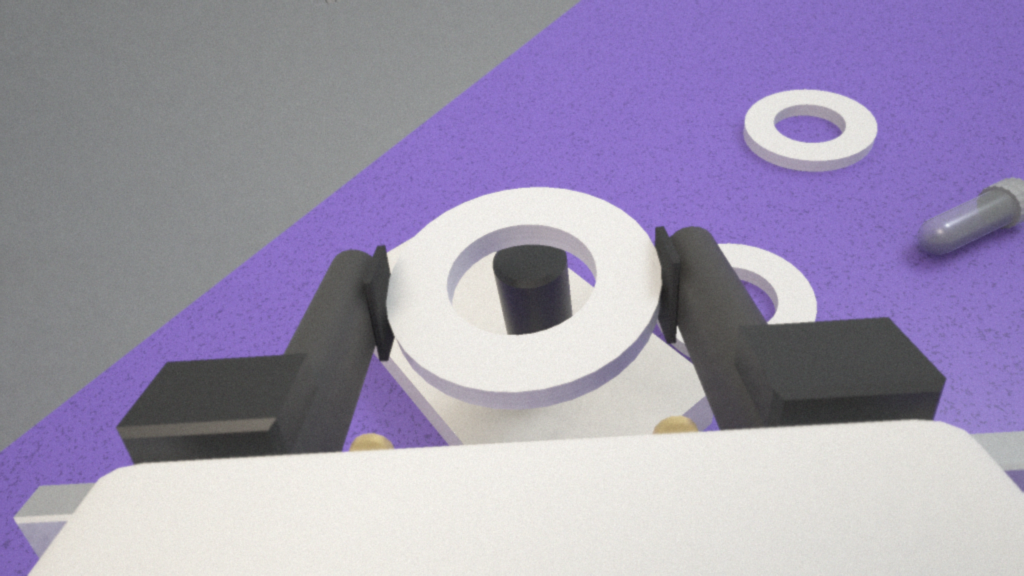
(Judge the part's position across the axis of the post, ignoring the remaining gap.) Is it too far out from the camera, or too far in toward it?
Too far in toward the camera, 25.2 mm.
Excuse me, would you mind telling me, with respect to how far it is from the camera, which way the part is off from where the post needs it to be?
Too near the camera
